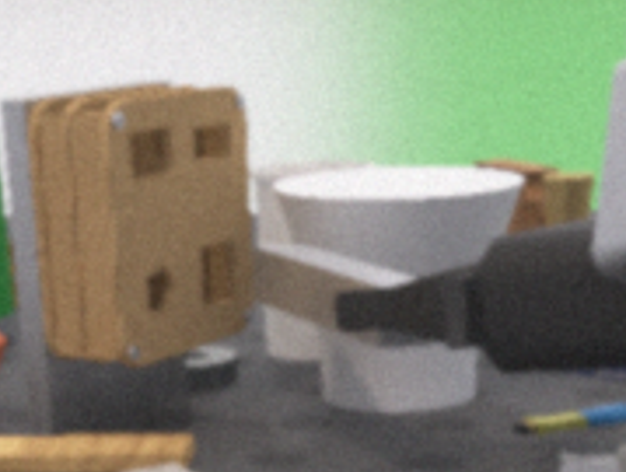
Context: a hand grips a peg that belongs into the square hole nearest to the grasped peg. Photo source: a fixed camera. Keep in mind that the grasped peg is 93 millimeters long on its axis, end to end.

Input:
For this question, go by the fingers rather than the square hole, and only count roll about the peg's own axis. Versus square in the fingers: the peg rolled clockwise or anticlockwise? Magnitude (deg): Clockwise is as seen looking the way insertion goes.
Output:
Hard to tell from this view: somewhere between 25° clockwise and 4° anticlockwise. A closer look or another angle would help.
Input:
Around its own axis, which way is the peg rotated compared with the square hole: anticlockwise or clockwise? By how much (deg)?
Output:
Can't tell exactly from this view: probably between 26° clockwise and 4° anticlockwise. A closer look or another angle would help.
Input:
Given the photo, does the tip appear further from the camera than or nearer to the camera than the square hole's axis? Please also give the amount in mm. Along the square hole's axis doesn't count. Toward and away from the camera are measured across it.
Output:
nearer, 0.4 mm
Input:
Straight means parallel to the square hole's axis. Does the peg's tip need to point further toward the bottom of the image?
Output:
Yes
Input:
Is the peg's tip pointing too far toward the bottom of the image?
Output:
No
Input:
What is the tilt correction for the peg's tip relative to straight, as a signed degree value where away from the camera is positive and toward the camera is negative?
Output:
-34°
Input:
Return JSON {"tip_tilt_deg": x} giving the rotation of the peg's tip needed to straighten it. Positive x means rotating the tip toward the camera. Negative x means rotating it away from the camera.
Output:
{"tip_tilt_deg": 34}
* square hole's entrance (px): (218, 274)
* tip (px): (277, 272)
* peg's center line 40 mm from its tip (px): (329, 289)
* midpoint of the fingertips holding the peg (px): (364, 305)
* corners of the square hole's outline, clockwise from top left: (201, 248), (233, 239), (236, 299), (204, 309)
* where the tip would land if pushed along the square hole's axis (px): (218, 268)
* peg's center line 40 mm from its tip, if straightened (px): (383, 279)
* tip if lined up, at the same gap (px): (277, 278)
